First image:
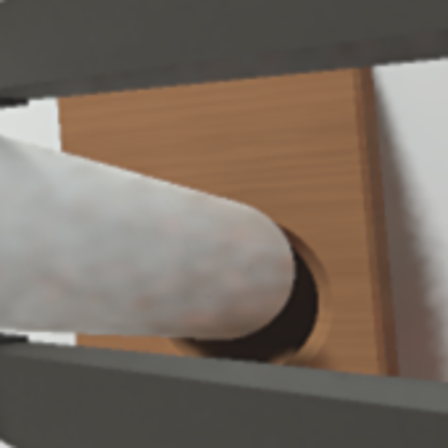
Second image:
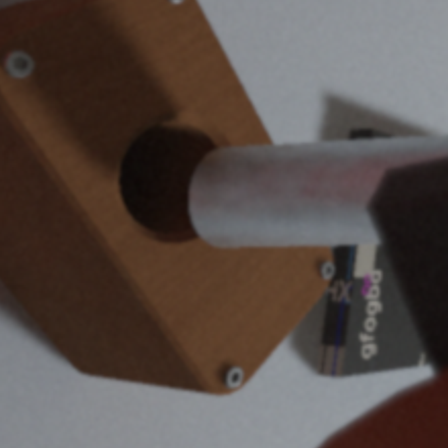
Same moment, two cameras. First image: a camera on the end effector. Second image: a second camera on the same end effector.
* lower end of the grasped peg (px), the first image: (218, 269)
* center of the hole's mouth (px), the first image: (231, 300)
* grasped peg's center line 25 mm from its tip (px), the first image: (152, 259)
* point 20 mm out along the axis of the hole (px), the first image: (210, 309)
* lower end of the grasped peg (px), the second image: (226, 196)
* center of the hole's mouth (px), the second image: (181, 176)
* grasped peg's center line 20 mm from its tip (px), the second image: (310, 193)
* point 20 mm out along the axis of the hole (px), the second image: (247, 174)
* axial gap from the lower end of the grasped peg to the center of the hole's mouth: 10 mm
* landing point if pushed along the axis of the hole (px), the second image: (193, 197)
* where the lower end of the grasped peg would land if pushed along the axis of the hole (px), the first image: (229, 267)
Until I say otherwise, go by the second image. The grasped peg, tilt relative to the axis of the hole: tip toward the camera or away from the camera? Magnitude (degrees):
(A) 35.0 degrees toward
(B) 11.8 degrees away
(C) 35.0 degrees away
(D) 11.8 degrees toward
D
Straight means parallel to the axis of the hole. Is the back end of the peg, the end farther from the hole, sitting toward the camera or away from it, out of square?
Away from it
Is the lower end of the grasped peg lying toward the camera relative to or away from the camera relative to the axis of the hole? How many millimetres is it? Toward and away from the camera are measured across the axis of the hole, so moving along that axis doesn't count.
3 mm away
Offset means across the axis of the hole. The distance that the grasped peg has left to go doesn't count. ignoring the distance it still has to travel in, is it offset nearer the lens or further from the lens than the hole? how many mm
further from the lens, 3 mm
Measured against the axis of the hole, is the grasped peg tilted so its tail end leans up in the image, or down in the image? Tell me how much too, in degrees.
0.8 degrees up
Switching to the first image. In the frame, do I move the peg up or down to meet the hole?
down
